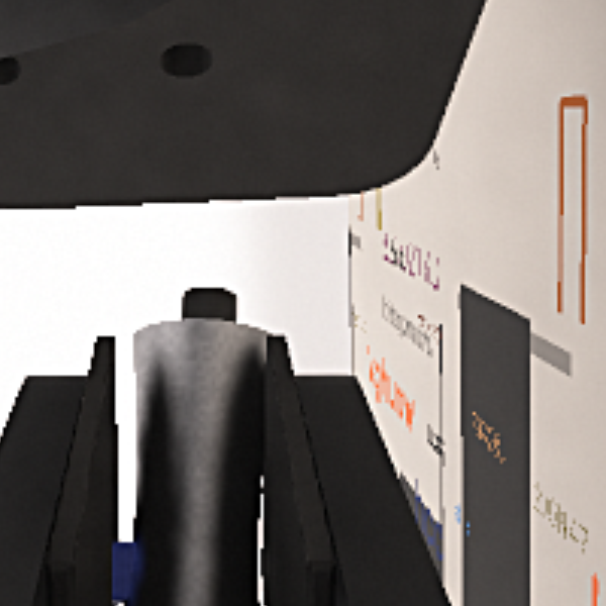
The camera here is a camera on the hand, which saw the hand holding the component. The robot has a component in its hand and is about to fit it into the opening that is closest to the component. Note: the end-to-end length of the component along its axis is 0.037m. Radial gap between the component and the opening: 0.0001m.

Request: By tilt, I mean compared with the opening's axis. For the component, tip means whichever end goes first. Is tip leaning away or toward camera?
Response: toward
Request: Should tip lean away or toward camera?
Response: away
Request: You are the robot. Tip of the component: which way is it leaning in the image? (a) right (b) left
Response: a
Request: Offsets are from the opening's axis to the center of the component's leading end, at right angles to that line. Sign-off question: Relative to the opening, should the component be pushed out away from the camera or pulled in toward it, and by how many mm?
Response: In toward the camera, 4.8 mm
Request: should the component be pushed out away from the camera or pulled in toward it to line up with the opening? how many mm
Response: pulled in toward the camera, 4.8 mm
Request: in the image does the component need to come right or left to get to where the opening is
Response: left
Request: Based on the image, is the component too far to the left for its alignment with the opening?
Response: No
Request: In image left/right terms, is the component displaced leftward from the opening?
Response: No
